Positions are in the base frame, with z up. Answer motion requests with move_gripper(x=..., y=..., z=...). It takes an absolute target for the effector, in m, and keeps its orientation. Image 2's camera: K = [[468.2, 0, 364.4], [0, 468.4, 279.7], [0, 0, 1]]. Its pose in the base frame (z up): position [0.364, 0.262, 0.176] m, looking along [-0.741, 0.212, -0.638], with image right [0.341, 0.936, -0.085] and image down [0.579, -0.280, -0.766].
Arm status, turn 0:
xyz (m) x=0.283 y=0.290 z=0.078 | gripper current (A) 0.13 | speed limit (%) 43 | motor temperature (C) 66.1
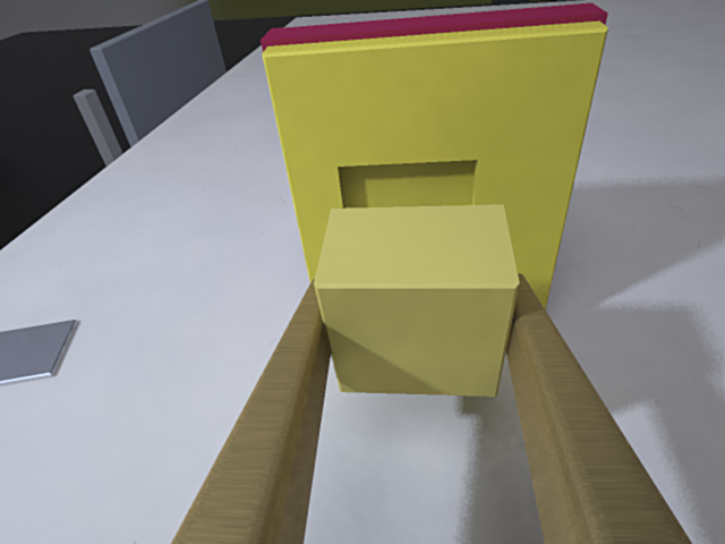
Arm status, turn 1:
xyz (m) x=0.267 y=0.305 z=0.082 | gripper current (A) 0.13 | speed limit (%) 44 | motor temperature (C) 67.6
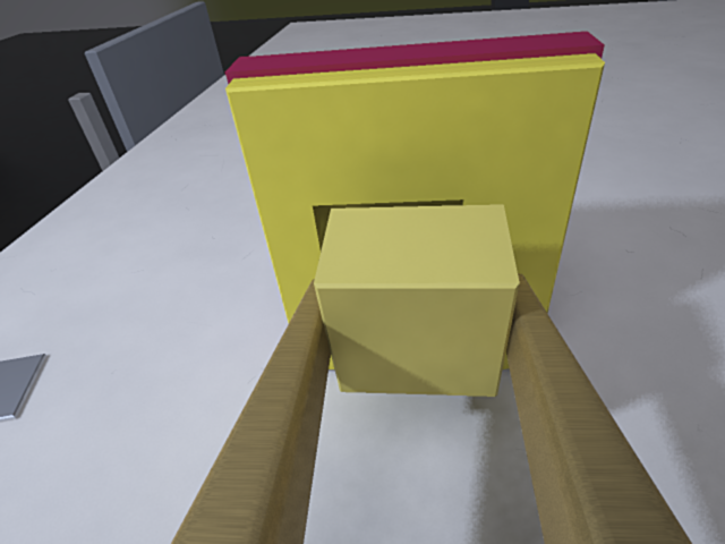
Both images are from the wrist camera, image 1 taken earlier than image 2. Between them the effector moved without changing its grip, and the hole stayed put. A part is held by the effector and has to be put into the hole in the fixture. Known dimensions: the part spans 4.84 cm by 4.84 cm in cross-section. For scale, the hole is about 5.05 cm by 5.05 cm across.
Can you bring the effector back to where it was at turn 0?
move_gripper(x=0.283, y=0.290, z=0.078)
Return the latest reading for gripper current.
0.13 A
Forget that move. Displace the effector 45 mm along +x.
move_gripper(x=0.312, y=0.305, z=0.082)
